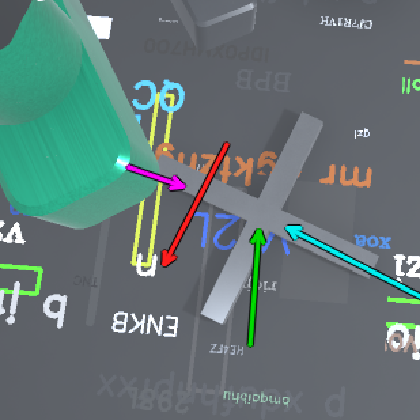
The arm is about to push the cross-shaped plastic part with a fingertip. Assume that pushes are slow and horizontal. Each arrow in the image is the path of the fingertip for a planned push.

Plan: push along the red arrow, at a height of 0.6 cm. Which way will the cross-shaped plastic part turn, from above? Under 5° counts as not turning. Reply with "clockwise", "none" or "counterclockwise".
counterclockwise
